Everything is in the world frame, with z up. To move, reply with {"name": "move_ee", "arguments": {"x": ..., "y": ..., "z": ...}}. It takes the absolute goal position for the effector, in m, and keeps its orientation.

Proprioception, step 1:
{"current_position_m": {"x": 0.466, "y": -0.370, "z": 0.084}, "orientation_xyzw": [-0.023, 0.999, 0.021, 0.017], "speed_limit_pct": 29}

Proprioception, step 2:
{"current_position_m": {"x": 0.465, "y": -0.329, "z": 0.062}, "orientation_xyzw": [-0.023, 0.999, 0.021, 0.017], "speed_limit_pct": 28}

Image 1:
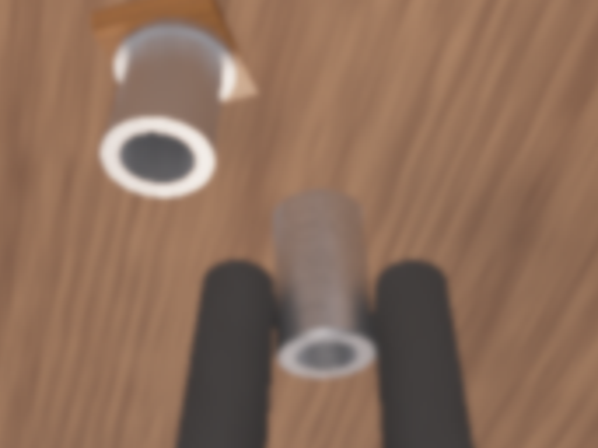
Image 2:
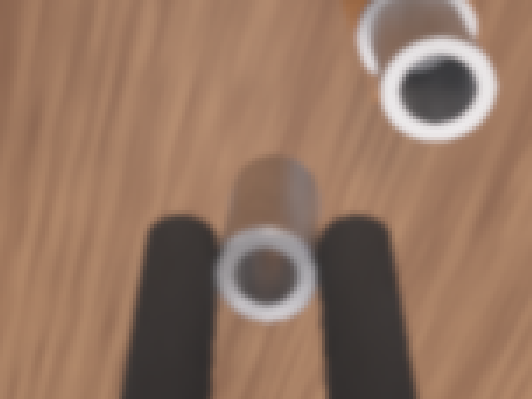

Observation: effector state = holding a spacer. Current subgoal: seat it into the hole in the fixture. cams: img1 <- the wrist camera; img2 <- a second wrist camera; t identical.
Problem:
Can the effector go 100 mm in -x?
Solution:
{"name": "move_ee", "arguments": {"x": 0.365, "y": -0.329, "z": 0.062}}
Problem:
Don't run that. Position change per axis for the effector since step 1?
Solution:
{"x": -0.001, "y": 0.041, "z": -0.022}
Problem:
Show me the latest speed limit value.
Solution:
28%
